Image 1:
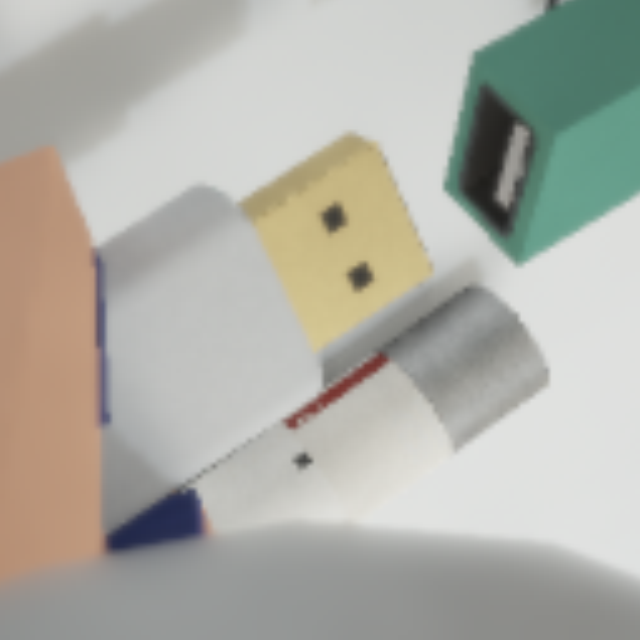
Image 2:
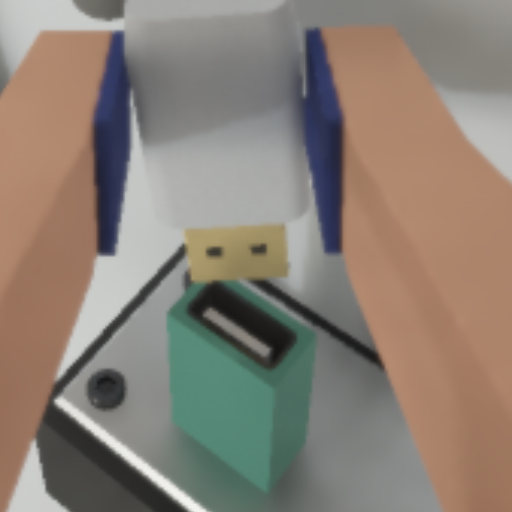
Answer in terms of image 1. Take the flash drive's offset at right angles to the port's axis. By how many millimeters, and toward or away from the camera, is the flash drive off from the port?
3.2 mm away from the camera.
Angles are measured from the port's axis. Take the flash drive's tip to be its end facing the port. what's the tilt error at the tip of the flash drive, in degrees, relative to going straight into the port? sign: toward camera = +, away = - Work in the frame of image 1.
+6°
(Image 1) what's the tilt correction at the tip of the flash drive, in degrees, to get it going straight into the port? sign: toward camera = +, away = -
-6°
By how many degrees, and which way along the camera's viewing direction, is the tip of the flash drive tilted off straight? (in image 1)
6° toward the camera
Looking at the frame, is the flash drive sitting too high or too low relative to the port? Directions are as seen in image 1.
Too high
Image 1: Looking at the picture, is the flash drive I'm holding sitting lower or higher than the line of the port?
higher
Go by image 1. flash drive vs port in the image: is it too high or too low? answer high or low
high
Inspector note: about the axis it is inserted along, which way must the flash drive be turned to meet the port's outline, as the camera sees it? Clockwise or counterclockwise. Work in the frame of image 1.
clockwise
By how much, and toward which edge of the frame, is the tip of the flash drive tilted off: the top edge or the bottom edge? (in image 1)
3° toward the top edge
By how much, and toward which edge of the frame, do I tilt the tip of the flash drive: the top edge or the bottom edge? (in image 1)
3° toward the bottom edge
